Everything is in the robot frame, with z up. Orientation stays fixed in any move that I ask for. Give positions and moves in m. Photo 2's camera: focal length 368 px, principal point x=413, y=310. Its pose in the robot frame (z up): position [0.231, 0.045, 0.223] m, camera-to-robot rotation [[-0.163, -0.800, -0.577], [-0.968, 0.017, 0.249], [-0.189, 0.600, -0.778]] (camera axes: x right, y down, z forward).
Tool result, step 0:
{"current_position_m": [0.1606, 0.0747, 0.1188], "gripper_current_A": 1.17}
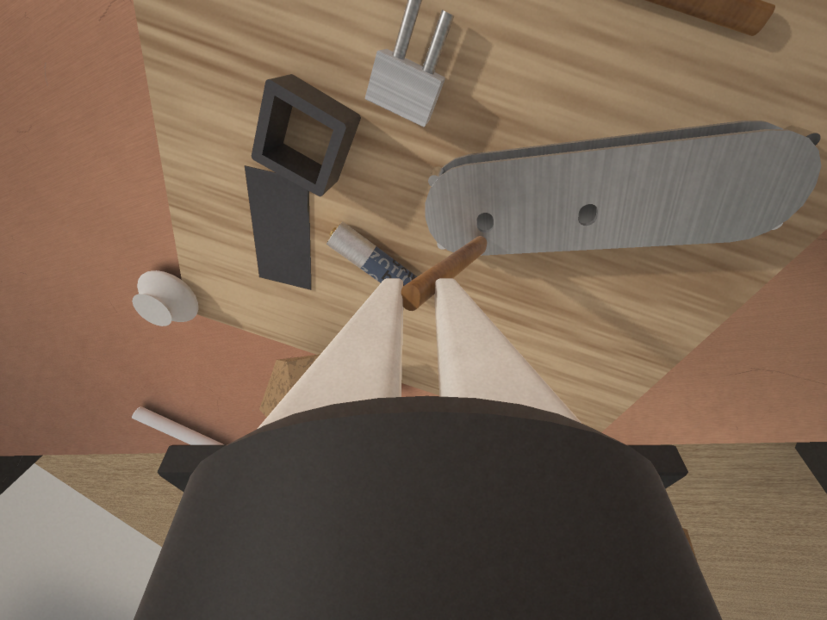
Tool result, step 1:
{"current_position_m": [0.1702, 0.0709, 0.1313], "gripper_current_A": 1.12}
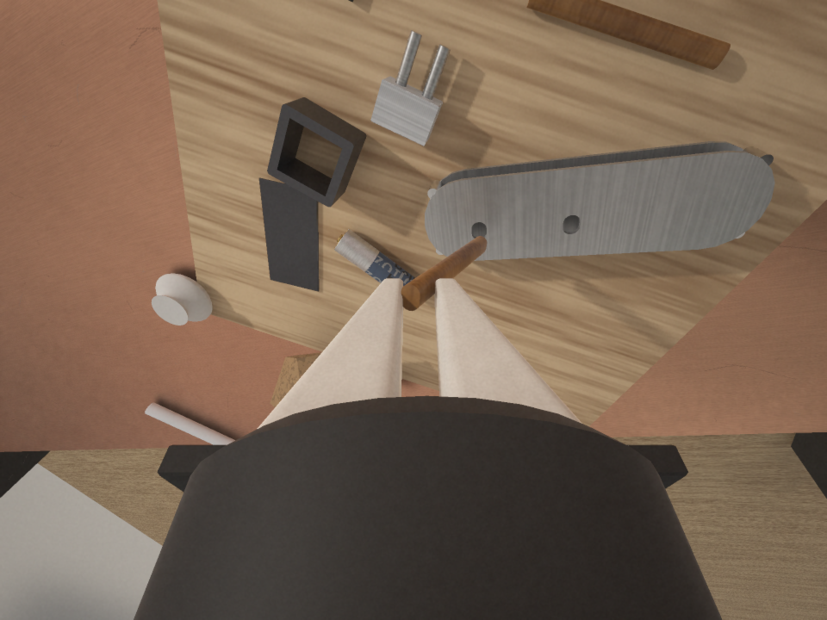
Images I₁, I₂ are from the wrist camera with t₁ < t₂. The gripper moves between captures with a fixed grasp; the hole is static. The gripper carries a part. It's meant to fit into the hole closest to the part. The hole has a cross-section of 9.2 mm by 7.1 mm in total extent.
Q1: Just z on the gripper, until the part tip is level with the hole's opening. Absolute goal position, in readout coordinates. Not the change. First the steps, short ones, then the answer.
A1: Now at [0.1702, 0.0709, 0.1313]
Move by [0.0000, 0.0000, -0.0139]
x: 0.1702 + 0.0000 = 0.1702
y: 0.0709 + 0.0000 = 0.0709
z: 0.1313 - 0.0139 = 0.1174
Final answer: [0.1702, 0.0709, 0.1174]
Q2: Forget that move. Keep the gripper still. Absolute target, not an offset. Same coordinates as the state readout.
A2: [0.1702, 0.0709, 0.1313]
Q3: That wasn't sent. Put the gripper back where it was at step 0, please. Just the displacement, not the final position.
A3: [-0.0096, 0.0038, -0.0125]
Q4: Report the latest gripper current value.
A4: 1.12 A
